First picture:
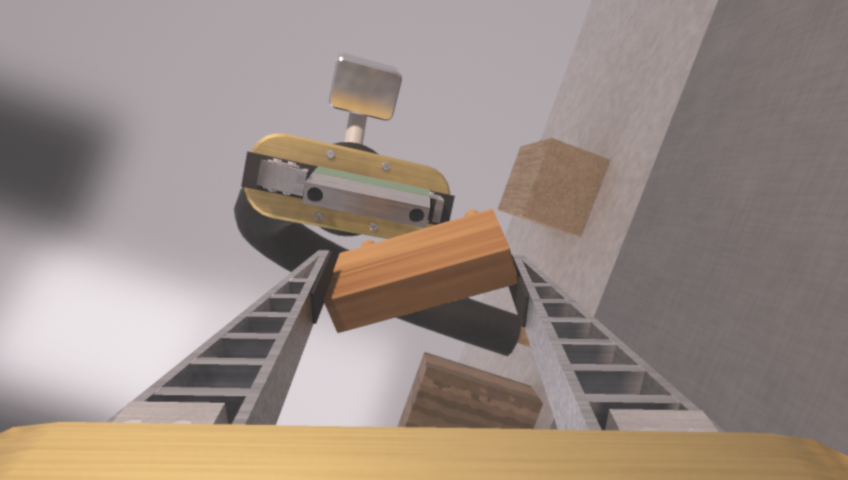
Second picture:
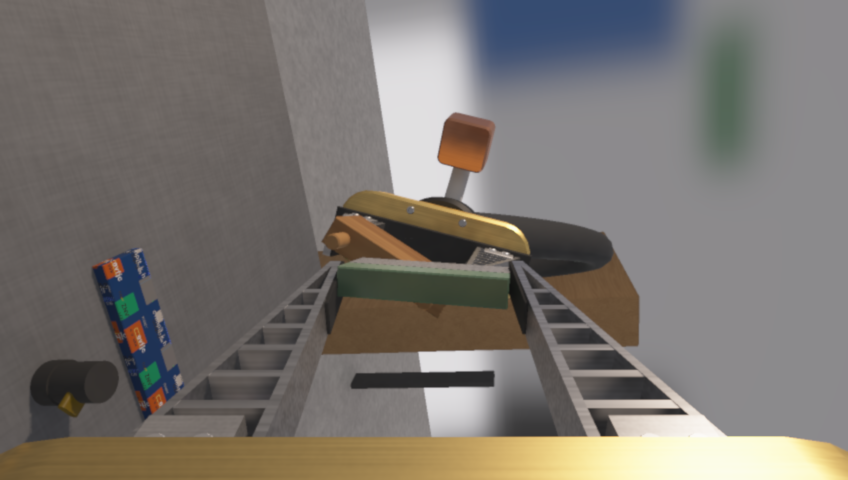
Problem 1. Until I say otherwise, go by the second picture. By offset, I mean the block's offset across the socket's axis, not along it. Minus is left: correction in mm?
23 mm
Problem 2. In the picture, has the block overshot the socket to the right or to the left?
It has overshot to the left.
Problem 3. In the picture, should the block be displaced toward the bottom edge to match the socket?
No
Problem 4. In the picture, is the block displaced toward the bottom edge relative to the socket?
Yes
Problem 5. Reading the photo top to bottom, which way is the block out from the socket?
Toward the bottom
